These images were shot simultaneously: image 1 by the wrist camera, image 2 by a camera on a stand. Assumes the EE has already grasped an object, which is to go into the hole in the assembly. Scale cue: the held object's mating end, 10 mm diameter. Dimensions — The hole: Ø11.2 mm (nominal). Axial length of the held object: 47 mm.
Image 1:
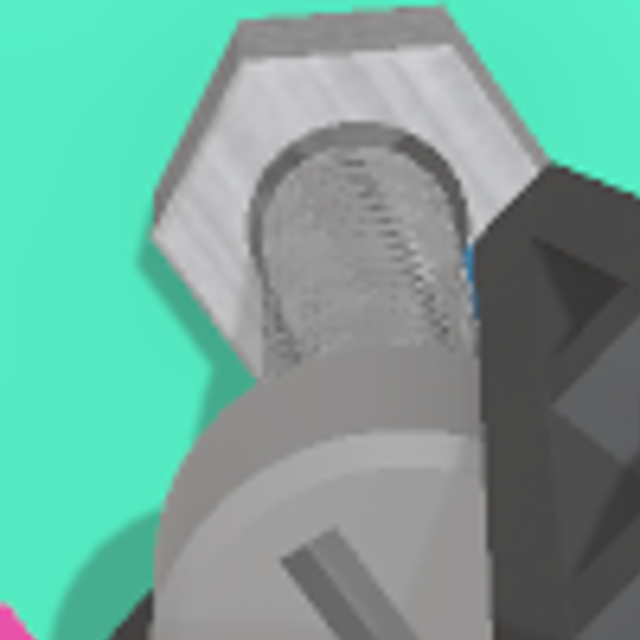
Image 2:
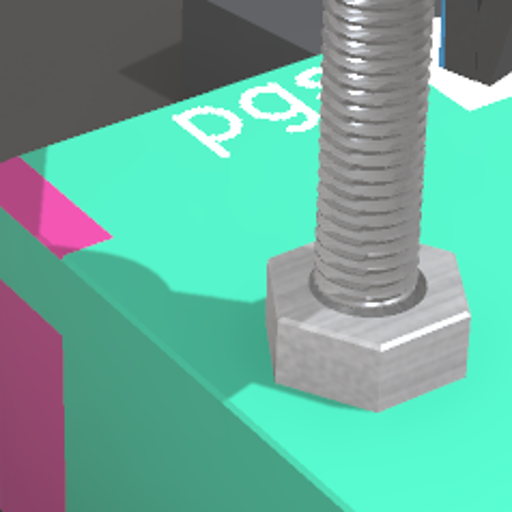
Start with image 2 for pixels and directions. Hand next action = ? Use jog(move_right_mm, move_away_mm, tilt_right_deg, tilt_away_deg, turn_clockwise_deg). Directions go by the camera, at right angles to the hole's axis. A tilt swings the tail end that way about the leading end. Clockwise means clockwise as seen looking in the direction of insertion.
jog(0.2, 0.0, 0, 0, 0)
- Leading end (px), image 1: (357, 232)
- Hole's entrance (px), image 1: (357, 226)
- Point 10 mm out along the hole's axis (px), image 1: (366, 299)
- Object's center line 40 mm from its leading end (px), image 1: (395, 591)
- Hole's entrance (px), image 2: (367, 283)
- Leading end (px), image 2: (365, 282)
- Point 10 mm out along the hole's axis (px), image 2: (373, 193)
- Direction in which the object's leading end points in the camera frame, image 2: [0.02, 0.81, 0.58]
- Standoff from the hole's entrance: 0.2 mm
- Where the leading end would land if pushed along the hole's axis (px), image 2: (365, 283)
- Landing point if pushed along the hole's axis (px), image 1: (357, 231)
